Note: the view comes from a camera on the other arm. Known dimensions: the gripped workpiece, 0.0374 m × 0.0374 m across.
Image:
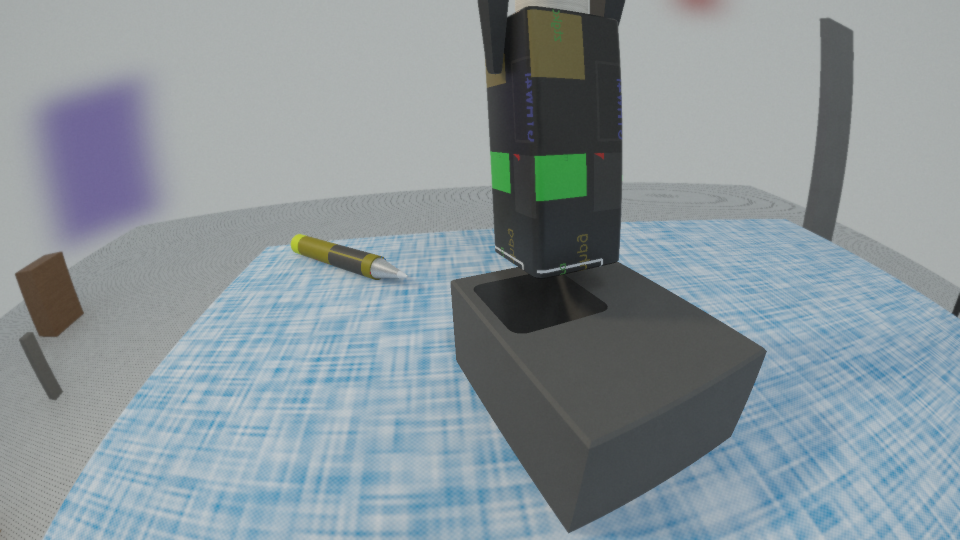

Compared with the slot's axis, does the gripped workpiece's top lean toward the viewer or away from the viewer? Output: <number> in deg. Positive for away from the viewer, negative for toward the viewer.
3
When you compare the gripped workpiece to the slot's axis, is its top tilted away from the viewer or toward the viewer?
Away
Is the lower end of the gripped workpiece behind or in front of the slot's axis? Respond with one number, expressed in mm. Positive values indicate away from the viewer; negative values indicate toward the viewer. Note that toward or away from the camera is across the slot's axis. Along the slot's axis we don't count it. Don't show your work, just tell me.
10.8
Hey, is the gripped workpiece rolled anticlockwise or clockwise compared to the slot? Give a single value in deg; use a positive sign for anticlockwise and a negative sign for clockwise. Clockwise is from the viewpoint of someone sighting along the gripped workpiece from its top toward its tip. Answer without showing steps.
0
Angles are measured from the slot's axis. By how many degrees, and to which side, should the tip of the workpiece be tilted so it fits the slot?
2° to the left
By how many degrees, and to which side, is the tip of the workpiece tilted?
2° to the right
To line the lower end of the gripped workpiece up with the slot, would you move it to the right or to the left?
Left
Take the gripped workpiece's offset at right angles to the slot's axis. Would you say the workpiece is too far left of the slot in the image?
No
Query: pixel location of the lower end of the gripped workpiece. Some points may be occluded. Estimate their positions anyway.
(555,256)
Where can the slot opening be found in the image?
(538,297)
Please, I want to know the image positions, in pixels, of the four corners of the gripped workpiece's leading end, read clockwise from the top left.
(494,251), (567,238), (620,261), (538,280)
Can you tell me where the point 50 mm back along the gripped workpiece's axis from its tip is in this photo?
(553,125)
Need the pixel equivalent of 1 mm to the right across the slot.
2.6
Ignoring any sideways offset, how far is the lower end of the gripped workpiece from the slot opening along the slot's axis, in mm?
12.5 mm
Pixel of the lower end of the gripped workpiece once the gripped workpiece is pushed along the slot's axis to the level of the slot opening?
(553,285)
